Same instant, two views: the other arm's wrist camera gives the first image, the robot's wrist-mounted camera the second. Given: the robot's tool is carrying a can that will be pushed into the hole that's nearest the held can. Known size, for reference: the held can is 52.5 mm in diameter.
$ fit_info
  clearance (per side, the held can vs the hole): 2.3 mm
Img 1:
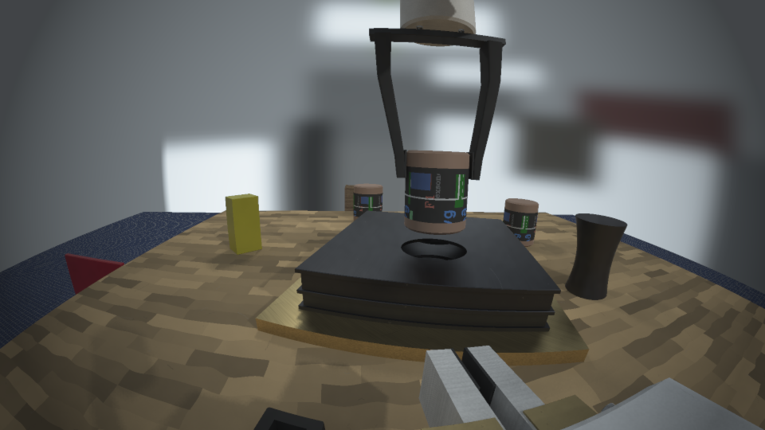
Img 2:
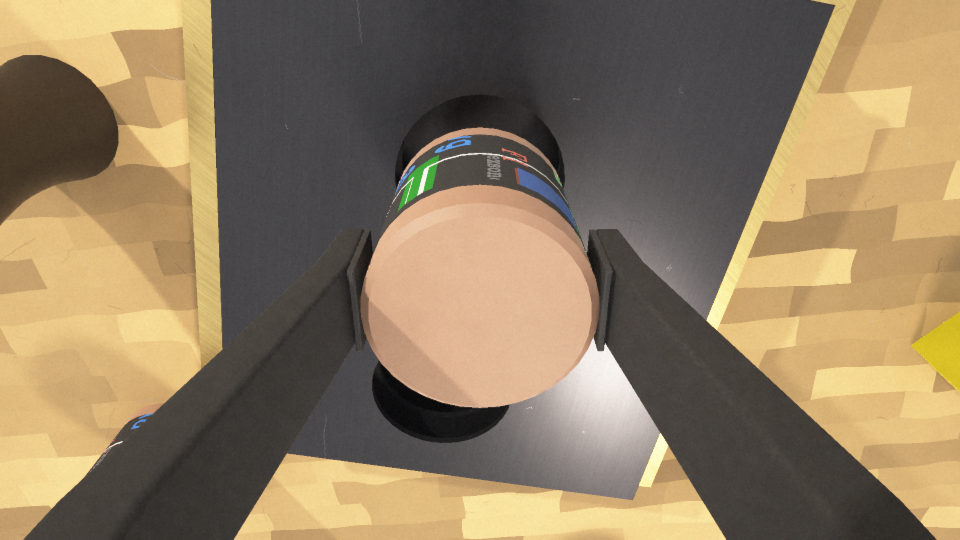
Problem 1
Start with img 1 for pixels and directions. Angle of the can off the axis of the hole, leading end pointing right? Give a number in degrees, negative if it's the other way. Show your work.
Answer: Leading end at [434, 226]
50 mm back along its center line: [437, 167]
If it were straight, that would be at [438, 167]
The difference has a component of 0.8 px left
At about 1.21 px/mm, that's 0.8 / 1.21 = 0.7 mm
Its rear end leans asin(0.7 / 50) = 1° that way, so its leading end points right
Answer: 1

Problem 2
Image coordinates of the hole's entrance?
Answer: [434, 248]

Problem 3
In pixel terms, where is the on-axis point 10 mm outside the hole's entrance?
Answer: [434, 237]

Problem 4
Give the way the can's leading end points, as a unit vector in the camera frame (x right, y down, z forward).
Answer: [-0.01, 0.98, 0.20]

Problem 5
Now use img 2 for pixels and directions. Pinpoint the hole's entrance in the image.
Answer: [479, 181]

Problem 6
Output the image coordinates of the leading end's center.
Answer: [479, 209]

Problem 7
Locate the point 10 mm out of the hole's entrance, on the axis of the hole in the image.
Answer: [479, 191]

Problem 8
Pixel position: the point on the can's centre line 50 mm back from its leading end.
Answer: [479, 288]

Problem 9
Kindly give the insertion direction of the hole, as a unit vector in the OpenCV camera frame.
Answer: [0.01, -0.46, 0.89]

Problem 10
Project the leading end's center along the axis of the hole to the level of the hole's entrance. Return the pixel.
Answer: [480, 189]

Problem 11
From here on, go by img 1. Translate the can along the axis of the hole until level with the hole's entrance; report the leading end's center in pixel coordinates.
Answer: [433, 247]
